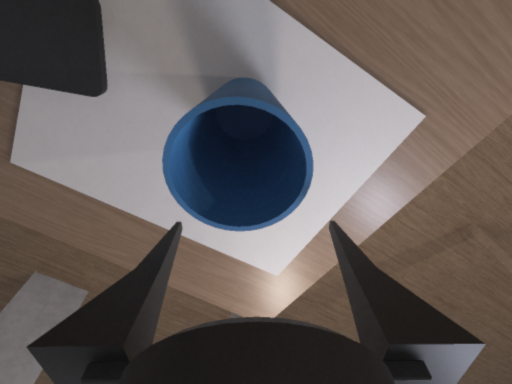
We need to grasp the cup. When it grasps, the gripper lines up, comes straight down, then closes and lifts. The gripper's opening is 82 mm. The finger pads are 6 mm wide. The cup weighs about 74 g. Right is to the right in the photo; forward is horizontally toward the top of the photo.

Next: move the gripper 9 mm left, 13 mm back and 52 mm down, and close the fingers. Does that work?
No

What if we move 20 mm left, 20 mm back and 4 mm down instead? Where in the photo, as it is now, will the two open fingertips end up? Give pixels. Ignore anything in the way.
(154, 246) and (289, 246)

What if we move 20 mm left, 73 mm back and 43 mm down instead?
(180, 262) and (281, 261)
